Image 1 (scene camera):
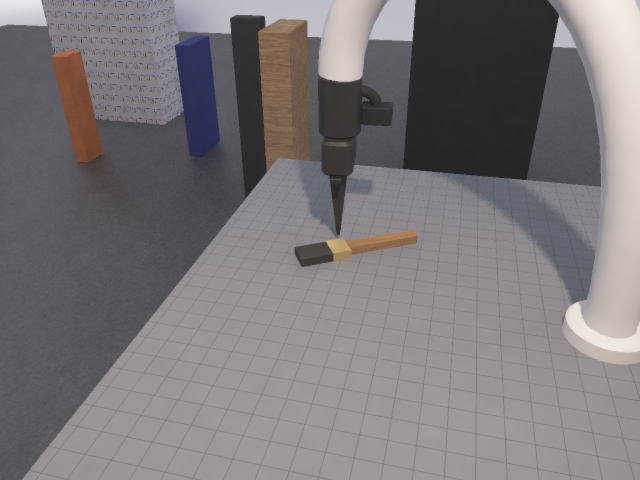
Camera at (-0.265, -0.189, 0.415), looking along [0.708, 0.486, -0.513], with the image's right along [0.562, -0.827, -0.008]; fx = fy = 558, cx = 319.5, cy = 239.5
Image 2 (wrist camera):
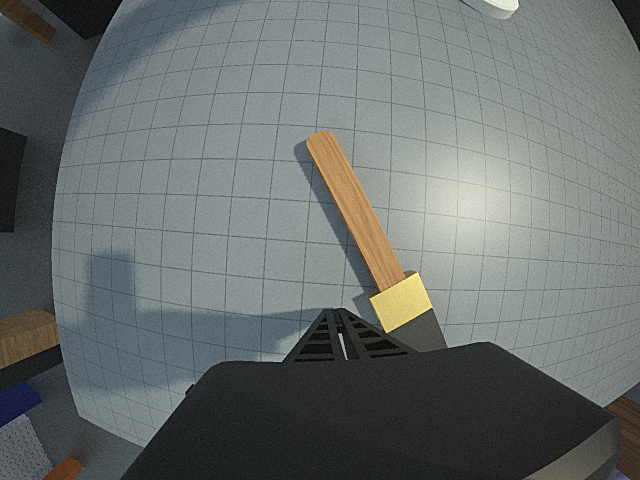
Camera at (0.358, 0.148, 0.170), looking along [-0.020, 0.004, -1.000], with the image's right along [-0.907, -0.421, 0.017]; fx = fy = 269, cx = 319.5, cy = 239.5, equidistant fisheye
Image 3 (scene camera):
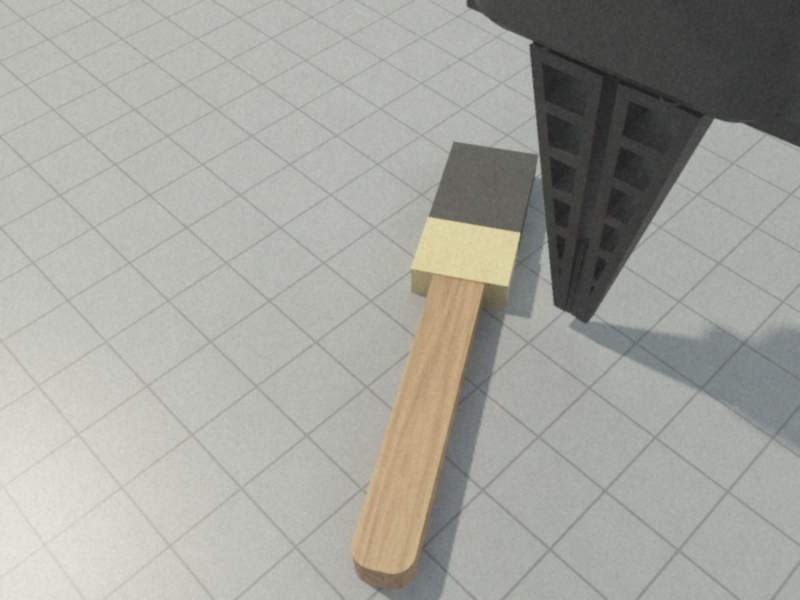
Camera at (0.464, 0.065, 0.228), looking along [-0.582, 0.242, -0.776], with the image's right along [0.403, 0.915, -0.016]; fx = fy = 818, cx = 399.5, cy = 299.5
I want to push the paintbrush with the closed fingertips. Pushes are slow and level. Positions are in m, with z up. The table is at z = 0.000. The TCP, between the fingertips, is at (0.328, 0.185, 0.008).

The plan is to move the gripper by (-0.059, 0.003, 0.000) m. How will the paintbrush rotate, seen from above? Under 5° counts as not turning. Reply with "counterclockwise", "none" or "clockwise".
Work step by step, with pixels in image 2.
The push goes from (334, 311) to (410, 347).
In image 2, it goes mostly right.
The center of mass is at (388, 277).
The push's line passes below the center of mass.
Pushing right, below the center of mass, turns it counterclockwise.
Answer: counterclockwise
